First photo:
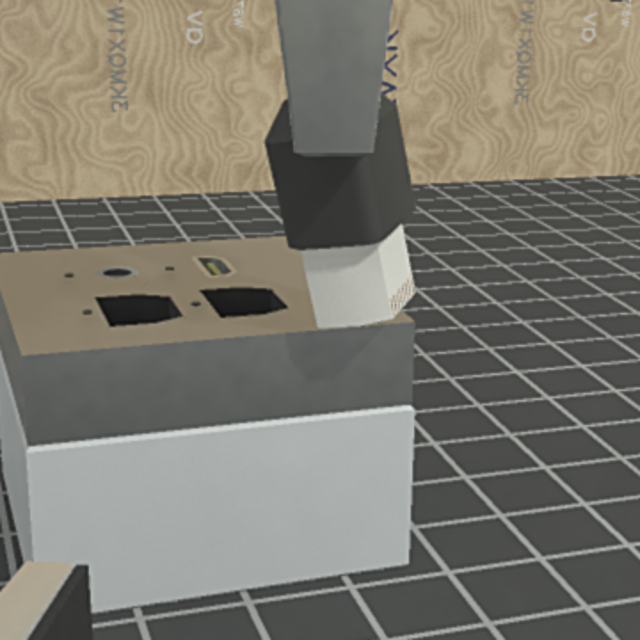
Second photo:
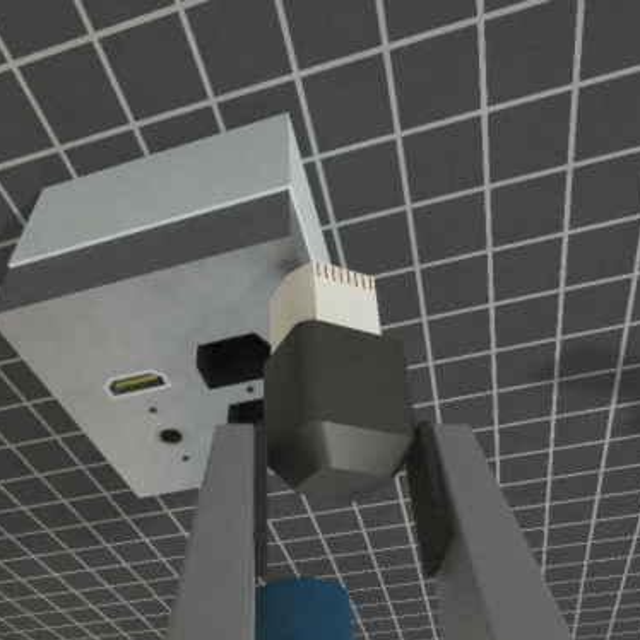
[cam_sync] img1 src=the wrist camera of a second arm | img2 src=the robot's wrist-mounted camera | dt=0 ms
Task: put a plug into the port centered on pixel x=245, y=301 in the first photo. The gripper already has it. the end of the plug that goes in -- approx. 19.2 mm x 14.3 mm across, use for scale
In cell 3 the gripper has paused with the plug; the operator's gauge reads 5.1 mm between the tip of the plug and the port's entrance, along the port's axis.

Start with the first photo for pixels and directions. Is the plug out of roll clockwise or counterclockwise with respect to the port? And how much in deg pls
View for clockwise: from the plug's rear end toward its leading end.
Clockwise, 40 deg
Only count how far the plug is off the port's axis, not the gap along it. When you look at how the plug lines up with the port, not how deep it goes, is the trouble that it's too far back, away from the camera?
No
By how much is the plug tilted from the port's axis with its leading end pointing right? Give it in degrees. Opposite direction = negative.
13
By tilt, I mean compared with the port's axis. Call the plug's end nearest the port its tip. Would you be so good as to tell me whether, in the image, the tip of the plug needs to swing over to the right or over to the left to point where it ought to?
It needs to swing 13° over to the left.
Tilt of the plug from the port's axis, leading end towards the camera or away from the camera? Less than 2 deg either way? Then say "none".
none
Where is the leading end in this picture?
(370,308)
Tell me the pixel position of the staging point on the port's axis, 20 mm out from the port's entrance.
(244,207)
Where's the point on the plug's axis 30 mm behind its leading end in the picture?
(339,159)
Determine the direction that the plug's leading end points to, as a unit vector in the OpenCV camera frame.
[0.18, 0.91, 0.38]
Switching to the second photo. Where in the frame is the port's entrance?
(236,361)
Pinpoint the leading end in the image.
(326,290)
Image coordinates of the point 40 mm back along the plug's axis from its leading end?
(341,469)
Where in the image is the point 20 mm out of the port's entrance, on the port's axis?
(233,424)
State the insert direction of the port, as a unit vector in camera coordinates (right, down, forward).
[0.01, -0.75, 0.66]
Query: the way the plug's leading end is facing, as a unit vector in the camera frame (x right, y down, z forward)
[-0.02, -0.88, 0.48]
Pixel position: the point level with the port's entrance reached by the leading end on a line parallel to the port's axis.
(325,274)
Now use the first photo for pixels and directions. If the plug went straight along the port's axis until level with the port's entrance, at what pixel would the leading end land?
(369,333)
